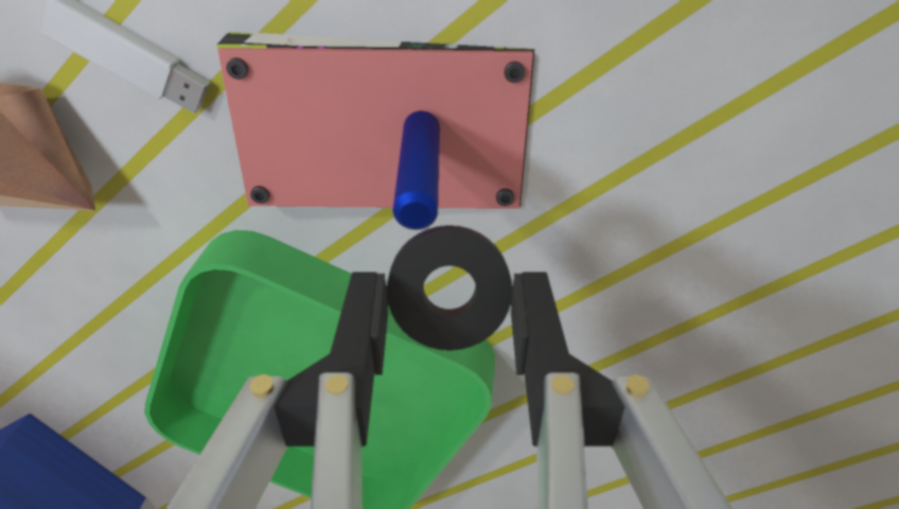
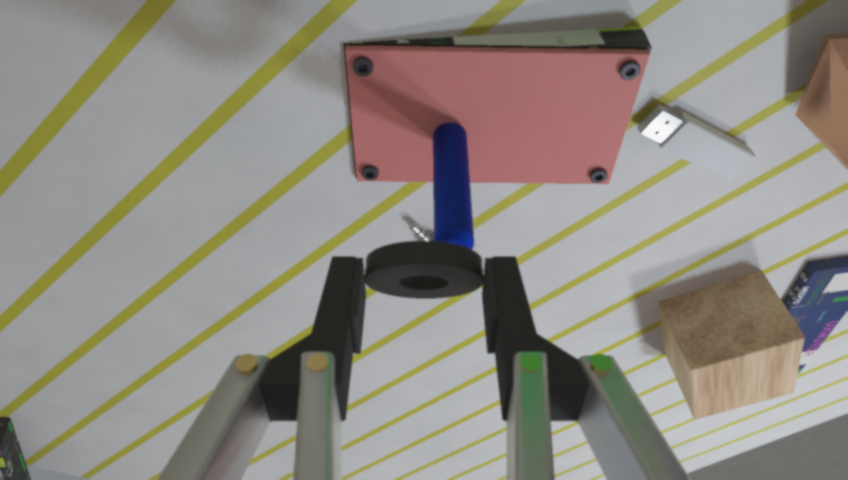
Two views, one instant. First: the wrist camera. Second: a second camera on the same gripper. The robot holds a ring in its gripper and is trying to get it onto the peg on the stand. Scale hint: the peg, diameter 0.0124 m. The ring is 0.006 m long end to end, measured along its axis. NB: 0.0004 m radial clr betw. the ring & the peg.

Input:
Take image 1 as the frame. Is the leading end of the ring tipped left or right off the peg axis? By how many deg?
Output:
0.4° right

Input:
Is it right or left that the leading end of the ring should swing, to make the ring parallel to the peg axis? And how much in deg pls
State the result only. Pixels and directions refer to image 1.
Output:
0.4° left

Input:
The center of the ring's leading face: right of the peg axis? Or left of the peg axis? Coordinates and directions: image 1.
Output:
right

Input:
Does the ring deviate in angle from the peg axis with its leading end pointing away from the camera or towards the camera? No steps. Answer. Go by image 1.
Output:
away

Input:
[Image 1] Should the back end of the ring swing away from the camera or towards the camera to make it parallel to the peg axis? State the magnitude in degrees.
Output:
21.3° away

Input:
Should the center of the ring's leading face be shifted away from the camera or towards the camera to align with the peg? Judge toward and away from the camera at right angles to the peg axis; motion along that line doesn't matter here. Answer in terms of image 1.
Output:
towards
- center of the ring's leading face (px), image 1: (449, 284)
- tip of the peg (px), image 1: (415, 215)
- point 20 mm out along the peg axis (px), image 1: (411, 259)
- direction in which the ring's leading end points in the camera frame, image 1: [-0.01, -0.25, 0.97]
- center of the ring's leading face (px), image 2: (424, 260)
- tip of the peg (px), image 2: (454, 248)
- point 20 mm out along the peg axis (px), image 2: (456, 302)
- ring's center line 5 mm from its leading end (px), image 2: (423, 278)
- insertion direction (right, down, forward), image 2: [0.00, -0.74, 0.67]
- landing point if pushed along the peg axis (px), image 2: (424, 221)
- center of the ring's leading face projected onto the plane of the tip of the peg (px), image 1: (449, 251)

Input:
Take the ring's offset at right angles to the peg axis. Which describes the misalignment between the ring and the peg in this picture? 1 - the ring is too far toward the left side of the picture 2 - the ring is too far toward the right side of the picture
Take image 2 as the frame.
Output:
1

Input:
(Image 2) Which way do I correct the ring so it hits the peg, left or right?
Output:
right
